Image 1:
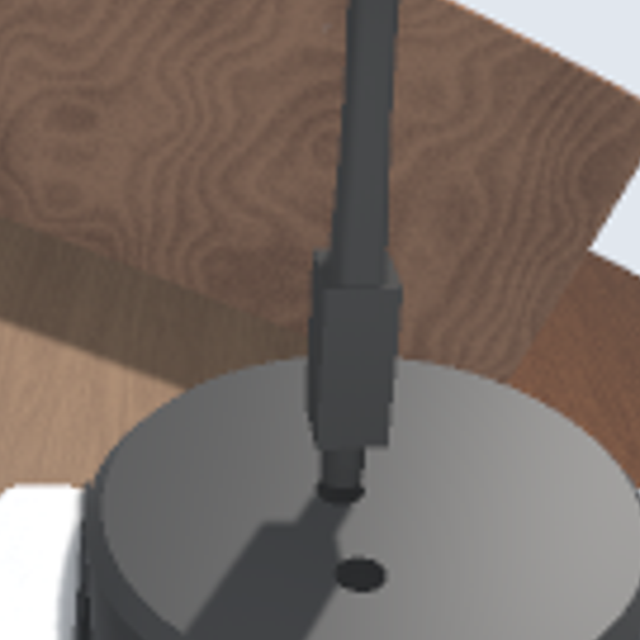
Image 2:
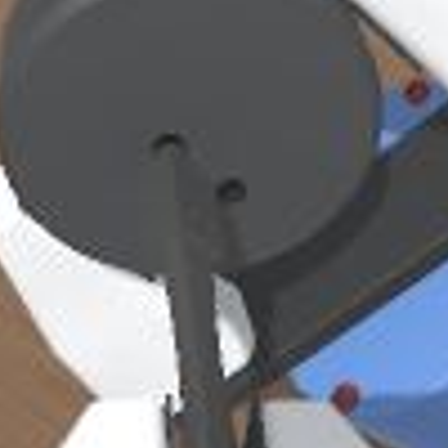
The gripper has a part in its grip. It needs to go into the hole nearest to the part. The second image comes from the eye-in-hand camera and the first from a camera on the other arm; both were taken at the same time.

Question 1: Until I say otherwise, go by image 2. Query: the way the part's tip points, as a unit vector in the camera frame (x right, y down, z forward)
[0.00, -0.75, 0.67]
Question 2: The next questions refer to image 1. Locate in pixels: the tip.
(341, 476)
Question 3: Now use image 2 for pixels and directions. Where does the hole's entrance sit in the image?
(169, 147)
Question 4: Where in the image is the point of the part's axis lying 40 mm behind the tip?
(201, 373)
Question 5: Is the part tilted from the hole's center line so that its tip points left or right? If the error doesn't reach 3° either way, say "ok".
ok
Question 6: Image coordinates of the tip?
(170, 153)
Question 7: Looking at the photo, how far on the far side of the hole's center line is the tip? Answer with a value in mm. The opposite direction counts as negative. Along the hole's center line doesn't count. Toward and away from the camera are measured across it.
0.0
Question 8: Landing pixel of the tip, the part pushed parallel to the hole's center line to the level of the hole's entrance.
(169, 147)
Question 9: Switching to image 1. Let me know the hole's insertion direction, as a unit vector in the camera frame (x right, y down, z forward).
[0.01, 0.79, 0.61]
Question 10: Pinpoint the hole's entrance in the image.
(340, 489)
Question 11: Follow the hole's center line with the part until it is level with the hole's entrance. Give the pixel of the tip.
(340, 489)
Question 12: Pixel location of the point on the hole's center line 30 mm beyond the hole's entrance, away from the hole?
(362, 176)
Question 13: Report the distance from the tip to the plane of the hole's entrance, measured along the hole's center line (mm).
1.5 mm
